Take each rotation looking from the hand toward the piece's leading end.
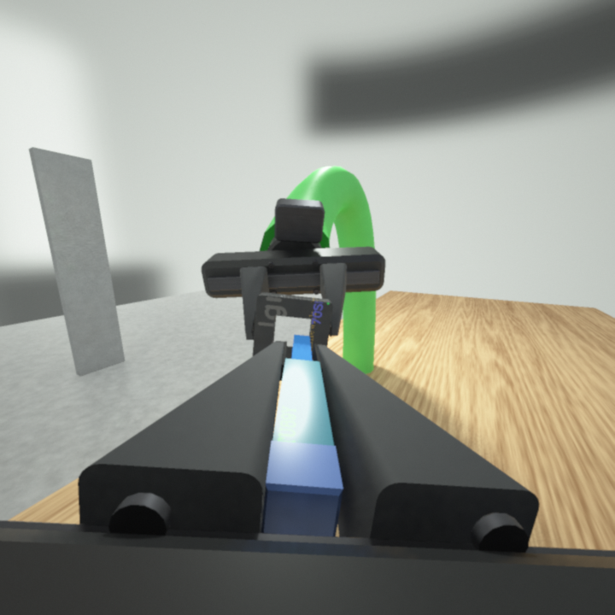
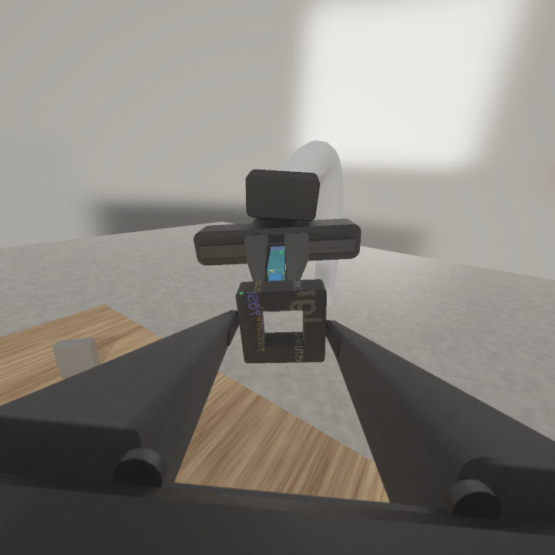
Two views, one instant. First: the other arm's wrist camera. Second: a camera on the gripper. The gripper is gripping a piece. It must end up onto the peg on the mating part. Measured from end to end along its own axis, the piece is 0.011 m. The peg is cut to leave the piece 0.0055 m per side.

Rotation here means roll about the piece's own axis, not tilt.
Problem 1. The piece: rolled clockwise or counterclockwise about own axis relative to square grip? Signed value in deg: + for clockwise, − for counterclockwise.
-8.7

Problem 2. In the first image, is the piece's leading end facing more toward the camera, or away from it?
toward

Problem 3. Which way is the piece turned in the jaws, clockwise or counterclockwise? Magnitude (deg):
8.7° counterclockwise
